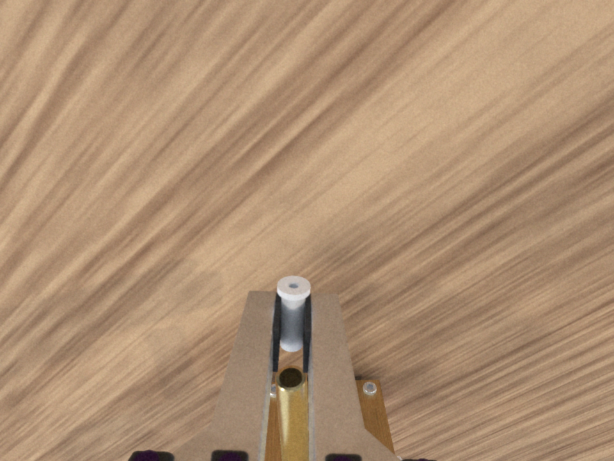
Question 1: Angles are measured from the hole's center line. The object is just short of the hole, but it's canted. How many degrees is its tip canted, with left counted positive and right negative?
+4°
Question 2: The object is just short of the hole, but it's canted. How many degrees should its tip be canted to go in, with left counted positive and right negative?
-4°
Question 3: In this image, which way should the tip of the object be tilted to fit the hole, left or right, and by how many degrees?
Right, 4 degrees
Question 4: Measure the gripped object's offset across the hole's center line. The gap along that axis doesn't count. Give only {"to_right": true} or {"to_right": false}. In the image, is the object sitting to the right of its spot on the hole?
{"to_right": true}
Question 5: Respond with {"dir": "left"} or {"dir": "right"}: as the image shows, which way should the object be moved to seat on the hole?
{"dir": "left"}
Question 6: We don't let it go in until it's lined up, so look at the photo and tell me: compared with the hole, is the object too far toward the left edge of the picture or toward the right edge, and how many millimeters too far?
Toward the right edge, 0.8 mm
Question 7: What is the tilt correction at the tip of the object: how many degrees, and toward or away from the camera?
4° away from the camera
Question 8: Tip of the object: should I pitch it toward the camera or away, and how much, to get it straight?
Away, 4°
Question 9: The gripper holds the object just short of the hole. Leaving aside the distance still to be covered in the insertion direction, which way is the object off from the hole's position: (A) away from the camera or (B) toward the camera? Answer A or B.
A
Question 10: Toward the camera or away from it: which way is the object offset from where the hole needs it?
Away
